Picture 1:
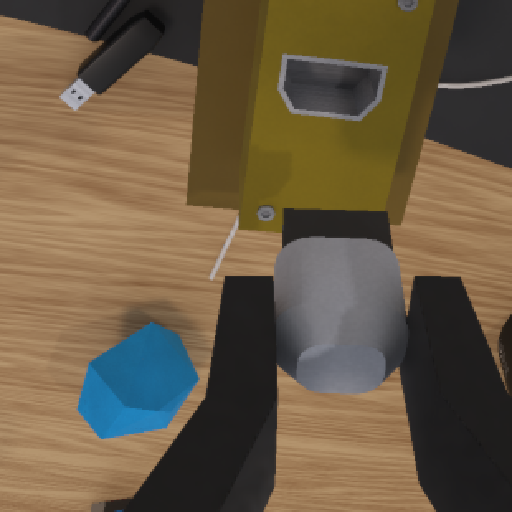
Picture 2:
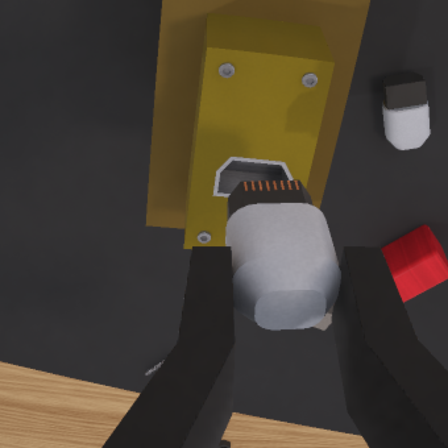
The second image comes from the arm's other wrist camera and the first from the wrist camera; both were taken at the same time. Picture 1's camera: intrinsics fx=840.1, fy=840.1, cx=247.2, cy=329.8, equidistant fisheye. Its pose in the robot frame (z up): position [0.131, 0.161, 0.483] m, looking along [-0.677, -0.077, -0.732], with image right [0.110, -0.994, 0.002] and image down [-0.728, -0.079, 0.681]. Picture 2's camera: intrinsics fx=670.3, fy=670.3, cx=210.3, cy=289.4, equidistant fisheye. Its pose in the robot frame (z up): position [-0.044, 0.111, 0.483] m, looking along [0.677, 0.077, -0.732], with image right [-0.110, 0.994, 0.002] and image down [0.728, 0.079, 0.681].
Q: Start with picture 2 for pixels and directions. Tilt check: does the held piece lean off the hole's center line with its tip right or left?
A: left
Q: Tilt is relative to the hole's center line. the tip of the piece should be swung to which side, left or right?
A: right
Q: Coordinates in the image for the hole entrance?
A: x=254, y=179
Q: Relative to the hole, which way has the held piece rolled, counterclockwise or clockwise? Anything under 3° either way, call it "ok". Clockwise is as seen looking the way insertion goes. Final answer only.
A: counterclockwise
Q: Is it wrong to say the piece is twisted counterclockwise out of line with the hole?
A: No
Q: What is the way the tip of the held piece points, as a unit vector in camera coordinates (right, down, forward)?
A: [-0.05, -0.69, 0.72]
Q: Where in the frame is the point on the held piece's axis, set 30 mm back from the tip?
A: x=286, y=290
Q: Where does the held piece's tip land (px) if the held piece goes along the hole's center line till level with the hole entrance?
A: x=260, y=133
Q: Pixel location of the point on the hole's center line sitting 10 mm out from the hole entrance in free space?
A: x=256, y=200
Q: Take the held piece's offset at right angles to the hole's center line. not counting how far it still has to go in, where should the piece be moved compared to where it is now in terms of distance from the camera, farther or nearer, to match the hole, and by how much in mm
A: farther, 14 mm
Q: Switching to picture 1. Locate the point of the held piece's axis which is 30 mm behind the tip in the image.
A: x=340, y=345
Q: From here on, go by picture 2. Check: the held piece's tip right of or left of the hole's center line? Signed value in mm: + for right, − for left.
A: 3
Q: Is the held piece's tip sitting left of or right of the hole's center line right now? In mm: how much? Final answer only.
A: right, 3 mm
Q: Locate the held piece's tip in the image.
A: x=268, y=199
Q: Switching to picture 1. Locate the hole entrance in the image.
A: x=330, y=88
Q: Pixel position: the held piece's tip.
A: x=333, y=233
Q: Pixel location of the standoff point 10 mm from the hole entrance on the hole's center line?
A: x=335, y=111
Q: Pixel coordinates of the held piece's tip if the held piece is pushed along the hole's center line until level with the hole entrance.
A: x=321, y=149
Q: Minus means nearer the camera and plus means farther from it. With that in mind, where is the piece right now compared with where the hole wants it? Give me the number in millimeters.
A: +14 mm
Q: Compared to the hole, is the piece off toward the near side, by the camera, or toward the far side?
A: Toward the far side, 14 mm.
